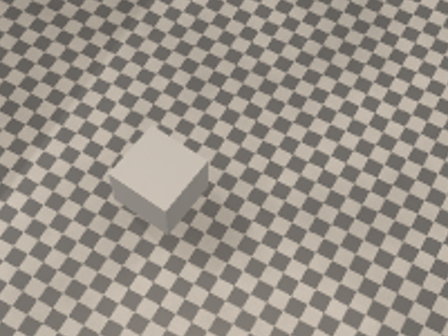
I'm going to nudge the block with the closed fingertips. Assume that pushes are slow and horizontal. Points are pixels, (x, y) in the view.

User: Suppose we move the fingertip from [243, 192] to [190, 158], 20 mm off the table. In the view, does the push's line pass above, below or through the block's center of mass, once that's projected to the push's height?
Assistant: Above it

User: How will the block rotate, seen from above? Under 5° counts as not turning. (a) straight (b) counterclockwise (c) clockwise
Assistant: b
